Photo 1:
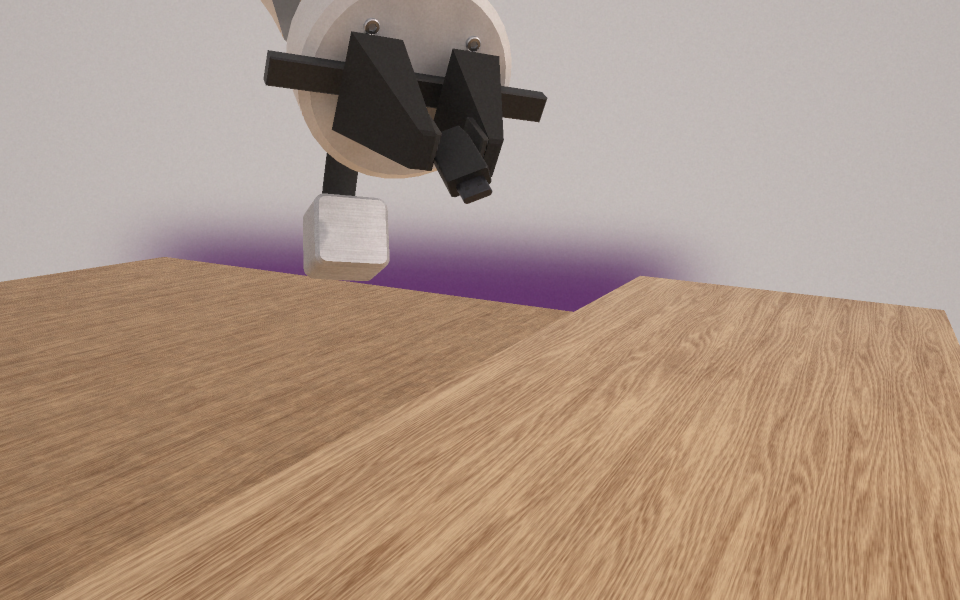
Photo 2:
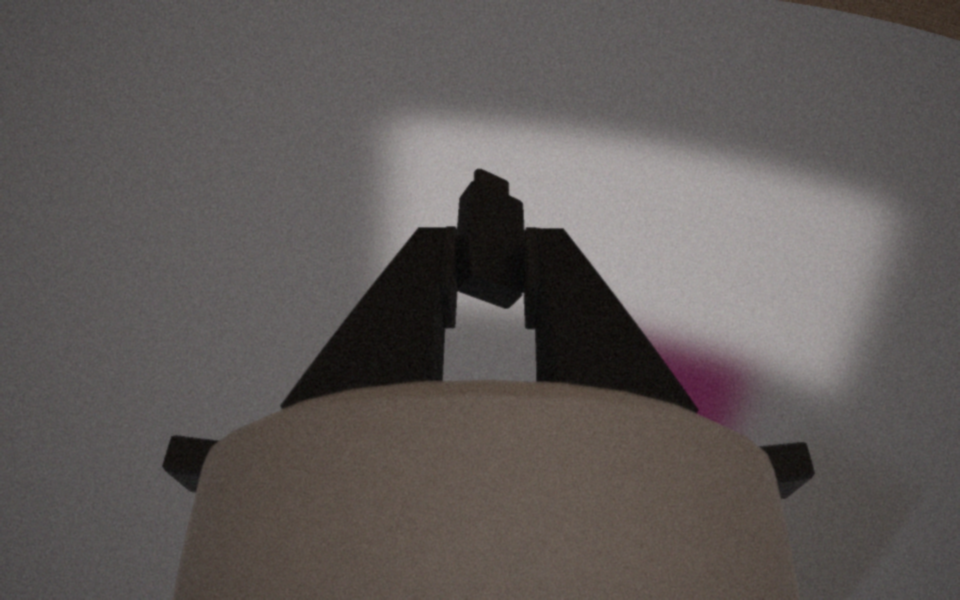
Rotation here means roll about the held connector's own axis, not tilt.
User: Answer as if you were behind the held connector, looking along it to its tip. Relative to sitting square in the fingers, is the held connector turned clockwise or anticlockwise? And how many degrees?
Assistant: Clockwise, 30 degrees
